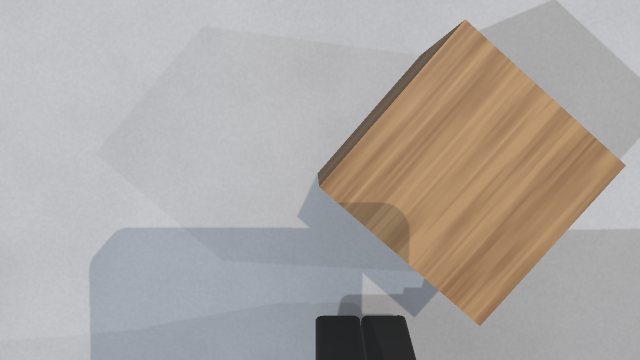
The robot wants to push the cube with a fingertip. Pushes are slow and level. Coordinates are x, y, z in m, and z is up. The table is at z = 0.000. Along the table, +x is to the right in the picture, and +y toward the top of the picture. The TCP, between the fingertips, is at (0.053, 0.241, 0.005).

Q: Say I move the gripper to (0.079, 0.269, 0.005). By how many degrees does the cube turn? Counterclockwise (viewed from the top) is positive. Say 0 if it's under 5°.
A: 45

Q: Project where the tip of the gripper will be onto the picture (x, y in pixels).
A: (480, 210)
